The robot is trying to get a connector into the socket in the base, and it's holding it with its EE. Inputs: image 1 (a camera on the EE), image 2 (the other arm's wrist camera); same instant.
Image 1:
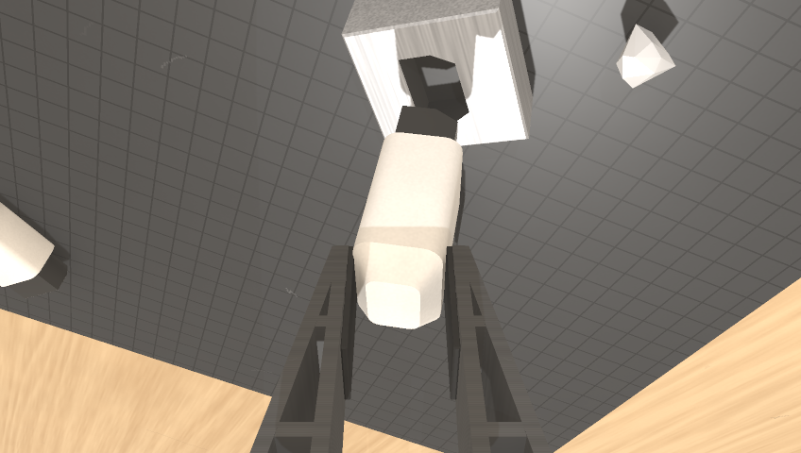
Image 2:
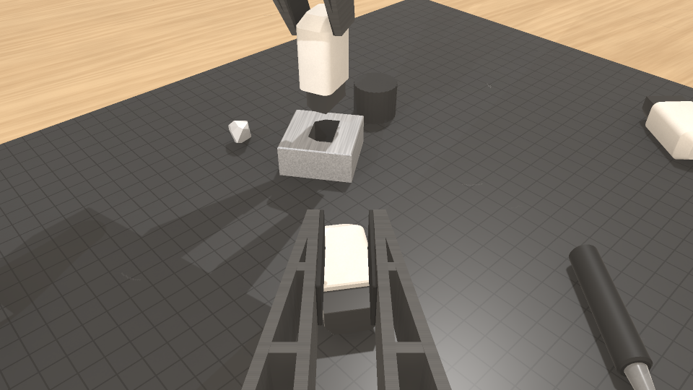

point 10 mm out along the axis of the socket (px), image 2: (323, 115)
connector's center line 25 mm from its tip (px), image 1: (414, 211)
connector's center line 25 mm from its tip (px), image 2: (323, 61)
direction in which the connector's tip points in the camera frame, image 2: [0.00, 0.78, 0.62]
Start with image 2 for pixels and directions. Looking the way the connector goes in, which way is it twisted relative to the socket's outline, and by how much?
Clockwise, 16°
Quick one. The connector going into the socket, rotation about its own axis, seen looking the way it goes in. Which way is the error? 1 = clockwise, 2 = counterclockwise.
1
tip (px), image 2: (325, 102)
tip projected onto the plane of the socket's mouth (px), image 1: (438, 102)
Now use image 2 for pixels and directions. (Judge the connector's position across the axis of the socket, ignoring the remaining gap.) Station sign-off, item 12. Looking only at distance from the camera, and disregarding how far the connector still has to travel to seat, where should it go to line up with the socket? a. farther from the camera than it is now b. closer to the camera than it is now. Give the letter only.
b
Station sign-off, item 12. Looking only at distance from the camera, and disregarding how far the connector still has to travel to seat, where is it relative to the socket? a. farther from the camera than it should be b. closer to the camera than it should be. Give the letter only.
a
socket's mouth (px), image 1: (436, 92)
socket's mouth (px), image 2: (323, 130)
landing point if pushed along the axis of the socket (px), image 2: (325, 126)
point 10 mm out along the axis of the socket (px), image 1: (430, 115)
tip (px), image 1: (429, 142)
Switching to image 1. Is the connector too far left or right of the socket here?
right
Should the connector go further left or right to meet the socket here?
left
